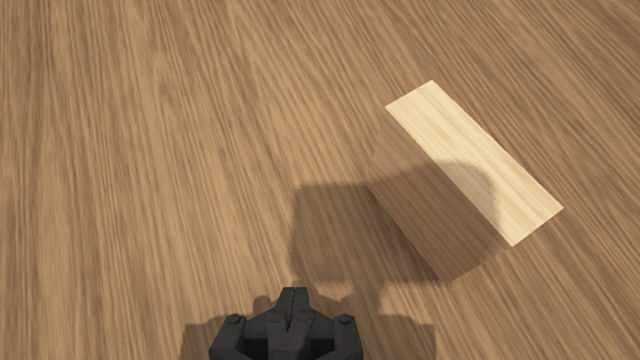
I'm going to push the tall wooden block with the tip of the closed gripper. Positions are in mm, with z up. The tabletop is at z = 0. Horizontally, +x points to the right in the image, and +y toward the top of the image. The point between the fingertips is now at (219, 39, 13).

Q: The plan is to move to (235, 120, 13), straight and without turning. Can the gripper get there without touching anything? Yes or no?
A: No
